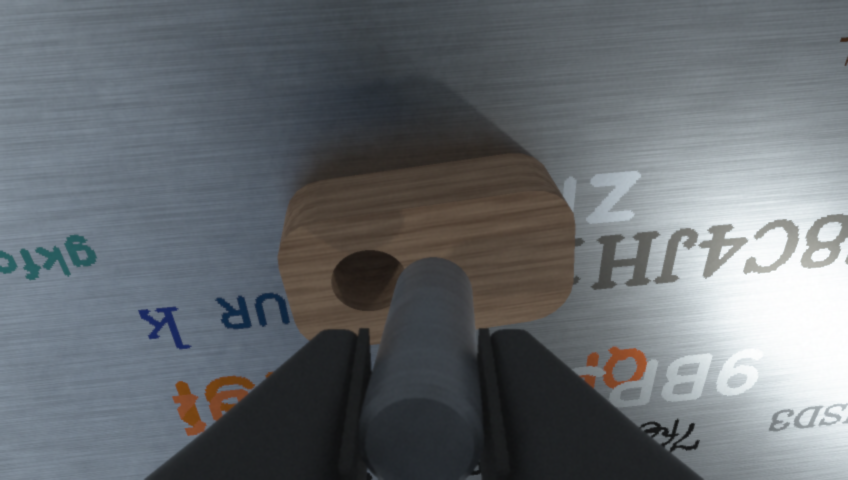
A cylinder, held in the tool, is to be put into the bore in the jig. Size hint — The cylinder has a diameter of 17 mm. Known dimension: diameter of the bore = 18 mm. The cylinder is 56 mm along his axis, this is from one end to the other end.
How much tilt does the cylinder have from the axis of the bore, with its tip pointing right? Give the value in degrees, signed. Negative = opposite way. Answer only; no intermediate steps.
7
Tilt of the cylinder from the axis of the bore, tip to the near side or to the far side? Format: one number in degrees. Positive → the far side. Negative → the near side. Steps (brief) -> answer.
If it were straight, the cylinder would be seen about 38° from end-on
It's seen about 21° from end-on
Its tail end leans 38 - 21 = 17° to the near side, so its tip points to the far side
Answer: 17
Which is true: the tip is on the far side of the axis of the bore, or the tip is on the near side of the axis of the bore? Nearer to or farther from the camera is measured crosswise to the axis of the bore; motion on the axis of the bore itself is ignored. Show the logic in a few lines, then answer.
Tip at (433, 291), bore at (369, 281)
Gap along the axis ≈ 9.8 mm
Pushed straight in, it lands at (429, 266)
Its miss has a component of 8.4 px to the near side
Scale that way ≈ 3.43 px/mm
Offset = 8.4 / 3.43 = 2.4 mm
Answer: near side
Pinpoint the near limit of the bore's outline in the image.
(364, 250)
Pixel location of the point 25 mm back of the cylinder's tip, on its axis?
(429, 341)
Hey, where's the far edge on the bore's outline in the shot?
(373, 310)
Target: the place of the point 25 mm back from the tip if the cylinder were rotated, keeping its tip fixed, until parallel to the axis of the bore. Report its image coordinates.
(448, 373)
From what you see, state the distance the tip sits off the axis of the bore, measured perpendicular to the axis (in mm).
14.6 mm
